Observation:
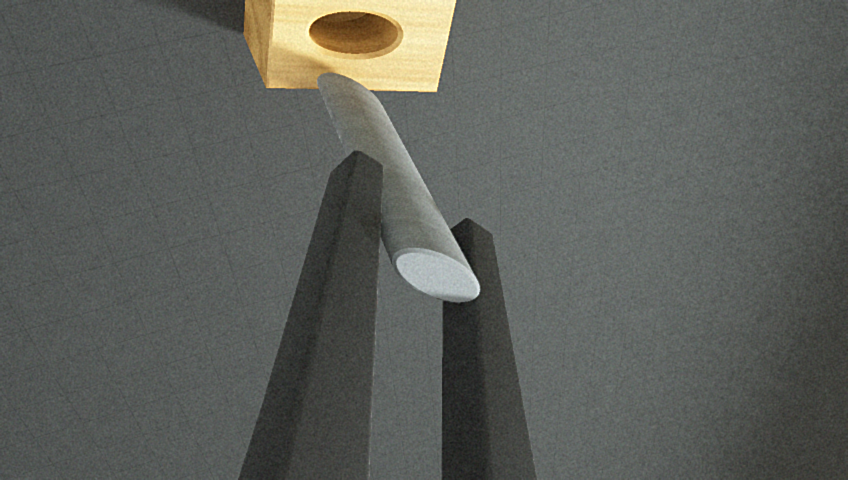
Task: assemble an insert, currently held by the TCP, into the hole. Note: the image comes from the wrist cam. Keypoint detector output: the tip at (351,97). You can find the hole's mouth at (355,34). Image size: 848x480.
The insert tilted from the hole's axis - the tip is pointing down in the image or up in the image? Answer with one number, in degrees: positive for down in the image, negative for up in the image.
1
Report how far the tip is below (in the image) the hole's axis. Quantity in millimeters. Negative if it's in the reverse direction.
13
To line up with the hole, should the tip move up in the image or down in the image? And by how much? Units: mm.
13 mm up
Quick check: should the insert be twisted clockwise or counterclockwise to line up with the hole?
counterclockwise
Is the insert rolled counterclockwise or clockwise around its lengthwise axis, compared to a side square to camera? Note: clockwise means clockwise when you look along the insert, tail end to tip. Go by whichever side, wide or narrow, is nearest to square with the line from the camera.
Counterclockwise
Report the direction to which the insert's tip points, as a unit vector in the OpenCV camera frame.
[-0.29, -0.59, 0.75]
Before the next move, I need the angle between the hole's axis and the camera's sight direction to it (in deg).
27
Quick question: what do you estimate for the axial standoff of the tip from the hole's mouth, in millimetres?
4
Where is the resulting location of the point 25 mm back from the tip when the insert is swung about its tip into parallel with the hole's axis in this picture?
(383,151)
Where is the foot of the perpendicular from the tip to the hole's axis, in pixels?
(360,41)
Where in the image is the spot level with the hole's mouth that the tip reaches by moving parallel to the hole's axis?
(346,89)
